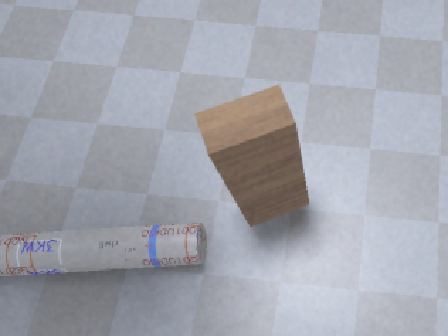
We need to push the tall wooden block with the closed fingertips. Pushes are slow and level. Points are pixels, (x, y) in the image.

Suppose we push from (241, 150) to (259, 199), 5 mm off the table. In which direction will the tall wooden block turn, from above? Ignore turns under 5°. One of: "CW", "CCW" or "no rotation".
CCW

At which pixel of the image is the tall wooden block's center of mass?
(262, 167)
